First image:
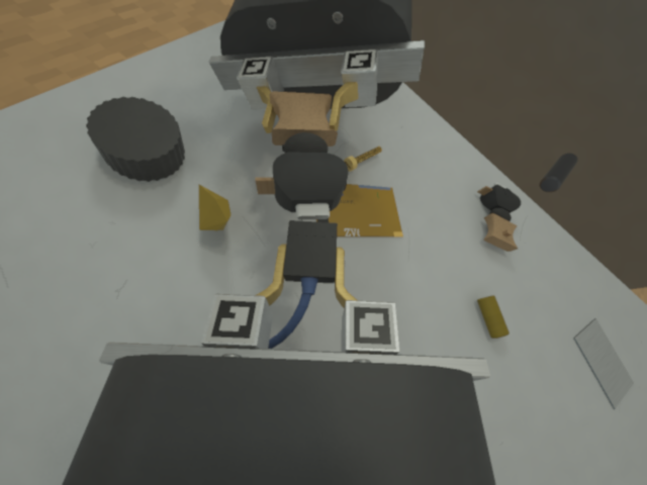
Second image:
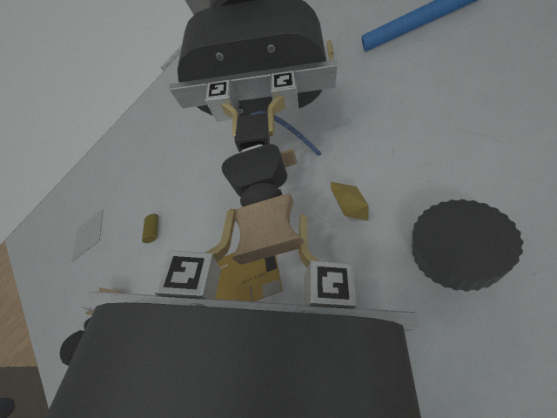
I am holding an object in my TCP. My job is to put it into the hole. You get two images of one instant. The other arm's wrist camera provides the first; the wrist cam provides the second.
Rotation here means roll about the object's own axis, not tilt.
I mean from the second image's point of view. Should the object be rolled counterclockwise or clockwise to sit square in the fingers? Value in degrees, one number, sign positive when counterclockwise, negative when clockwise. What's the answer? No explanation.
-17

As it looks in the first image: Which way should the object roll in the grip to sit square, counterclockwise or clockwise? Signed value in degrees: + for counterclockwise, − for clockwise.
17

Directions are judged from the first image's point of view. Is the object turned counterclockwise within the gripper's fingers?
No
